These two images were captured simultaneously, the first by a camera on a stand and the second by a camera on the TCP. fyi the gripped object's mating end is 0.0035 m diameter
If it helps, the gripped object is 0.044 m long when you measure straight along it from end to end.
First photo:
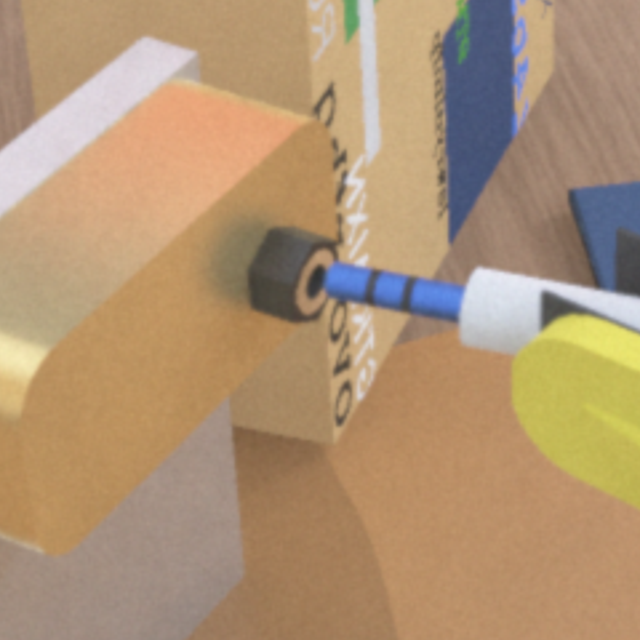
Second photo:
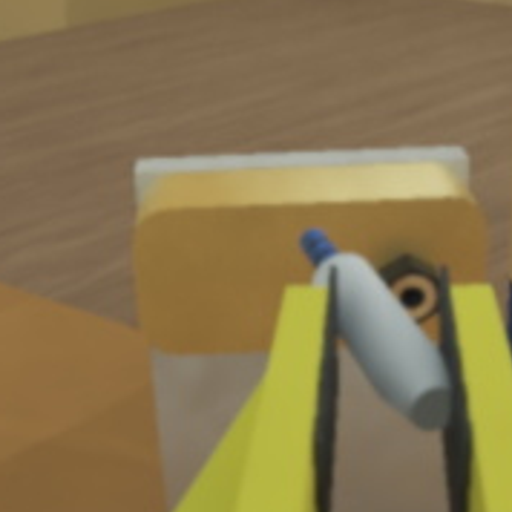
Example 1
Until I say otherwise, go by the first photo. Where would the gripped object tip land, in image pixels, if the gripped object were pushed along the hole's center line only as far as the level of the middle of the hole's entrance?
[221, 243]

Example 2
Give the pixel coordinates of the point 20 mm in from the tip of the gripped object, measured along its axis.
[535, 318]

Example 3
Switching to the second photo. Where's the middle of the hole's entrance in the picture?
[412, 297]

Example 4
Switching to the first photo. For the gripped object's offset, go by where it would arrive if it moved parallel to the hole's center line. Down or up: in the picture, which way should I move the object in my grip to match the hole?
down

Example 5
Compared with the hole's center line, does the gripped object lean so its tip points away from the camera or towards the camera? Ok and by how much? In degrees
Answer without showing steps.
Towards, 8°

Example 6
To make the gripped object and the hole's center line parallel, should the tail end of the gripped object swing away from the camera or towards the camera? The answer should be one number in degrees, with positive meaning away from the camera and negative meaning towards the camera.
-8

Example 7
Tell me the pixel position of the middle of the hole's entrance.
[315, 281]

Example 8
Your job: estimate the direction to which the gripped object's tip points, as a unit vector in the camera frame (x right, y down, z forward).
[-0.97, -0.18, 0.17]

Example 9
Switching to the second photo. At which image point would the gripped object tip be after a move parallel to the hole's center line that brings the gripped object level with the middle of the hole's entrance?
[305, 208]

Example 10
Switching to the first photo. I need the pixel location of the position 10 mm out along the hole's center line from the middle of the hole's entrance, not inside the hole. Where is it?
[402, 310]

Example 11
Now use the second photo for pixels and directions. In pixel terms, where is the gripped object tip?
[312, 240]

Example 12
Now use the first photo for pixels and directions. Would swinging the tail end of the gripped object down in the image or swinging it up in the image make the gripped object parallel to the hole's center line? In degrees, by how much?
Down, 7°

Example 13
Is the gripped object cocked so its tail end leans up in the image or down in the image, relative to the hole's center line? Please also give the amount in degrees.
Up, 7°

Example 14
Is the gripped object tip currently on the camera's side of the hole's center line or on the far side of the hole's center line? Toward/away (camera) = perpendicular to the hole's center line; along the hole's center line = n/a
Camera's side

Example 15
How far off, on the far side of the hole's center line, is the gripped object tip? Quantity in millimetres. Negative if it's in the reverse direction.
-20.6

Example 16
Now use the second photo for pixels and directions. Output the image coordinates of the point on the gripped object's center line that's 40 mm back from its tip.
[419, 389]

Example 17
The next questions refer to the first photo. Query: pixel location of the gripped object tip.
[328, 279]

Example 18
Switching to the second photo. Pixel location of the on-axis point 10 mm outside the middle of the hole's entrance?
[424, 328]

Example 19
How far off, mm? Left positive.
10.6 mm

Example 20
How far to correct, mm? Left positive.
-10.6 mm
